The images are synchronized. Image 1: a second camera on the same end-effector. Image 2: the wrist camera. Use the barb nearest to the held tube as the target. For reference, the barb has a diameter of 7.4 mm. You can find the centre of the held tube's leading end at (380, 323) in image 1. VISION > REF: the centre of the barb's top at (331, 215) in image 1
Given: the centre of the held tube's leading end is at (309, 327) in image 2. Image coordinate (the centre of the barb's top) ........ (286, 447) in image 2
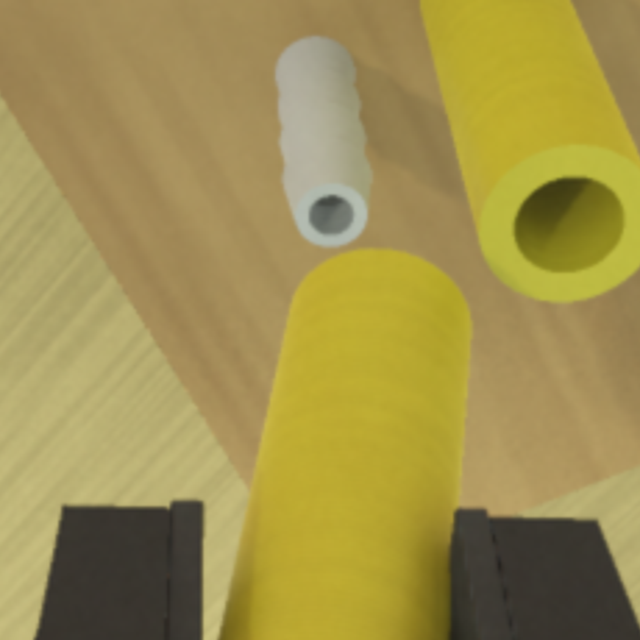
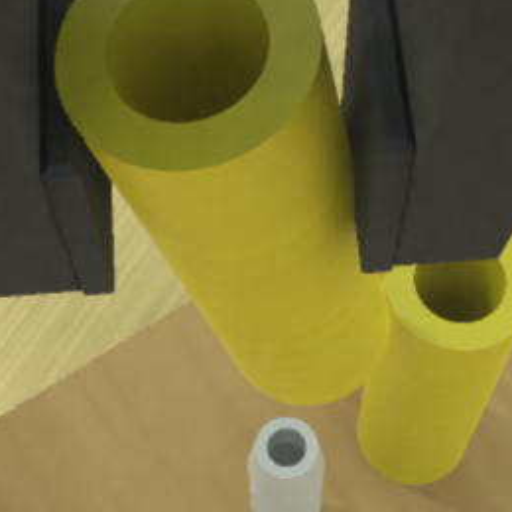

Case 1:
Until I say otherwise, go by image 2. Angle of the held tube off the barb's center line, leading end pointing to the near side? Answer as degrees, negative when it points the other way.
-4

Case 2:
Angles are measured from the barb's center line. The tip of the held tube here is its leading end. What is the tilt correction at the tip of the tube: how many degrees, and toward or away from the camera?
4° toward the camera

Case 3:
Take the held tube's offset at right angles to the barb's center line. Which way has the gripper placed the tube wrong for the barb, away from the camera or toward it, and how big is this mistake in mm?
Away from the camera, 3.5 mm.

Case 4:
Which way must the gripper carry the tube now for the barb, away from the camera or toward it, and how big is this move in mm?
Toward the camera, 3.5 mm.

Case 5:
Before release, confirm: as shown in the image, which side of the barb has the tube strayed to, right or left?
Right

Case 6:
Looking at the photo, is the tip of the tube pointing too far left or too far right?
It's pointing too far right.

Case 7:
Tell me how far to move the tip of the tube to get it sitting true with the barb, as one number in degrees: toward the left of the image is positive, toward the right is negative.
8°

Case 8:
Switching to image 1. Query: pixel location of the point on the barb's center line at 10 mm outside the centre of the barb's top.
(338, 278)

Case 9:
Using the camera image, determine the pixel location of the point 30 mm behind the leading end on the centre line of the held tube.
(336, 624)

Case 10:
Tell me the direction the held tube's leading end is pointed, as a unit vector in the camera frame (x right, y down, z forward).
[0.16, -0.56, 0.81]

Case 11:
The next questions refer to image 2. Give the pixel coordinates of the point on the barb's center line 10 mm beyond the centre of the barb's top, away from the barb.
(286, 414)

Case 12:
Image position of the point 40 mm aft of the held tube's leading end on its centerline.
(204, 88)

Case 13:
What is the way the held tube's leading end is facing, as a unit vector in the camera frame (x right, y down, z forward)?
[0.14, 0.36, 0.92]

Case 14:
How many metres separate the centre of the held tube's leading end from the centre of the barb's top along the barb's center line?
0.0216 m

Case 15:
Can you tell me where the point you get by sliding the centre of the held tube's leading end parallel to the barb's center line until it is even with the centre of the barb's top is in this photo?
(304, 411)

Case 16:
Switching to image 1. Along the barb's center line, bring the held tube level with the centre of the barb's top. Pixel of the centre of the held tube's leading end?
(359, 179)

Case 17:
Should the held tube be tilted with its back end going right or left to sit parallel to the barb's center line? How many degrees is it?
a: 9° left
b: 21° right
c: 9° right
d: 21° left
c

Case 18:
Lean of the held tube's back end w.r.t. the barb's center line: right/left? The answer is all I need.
left

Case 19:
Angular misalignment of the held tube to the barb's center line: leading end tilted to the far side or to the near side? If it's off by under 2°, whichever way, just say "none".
none
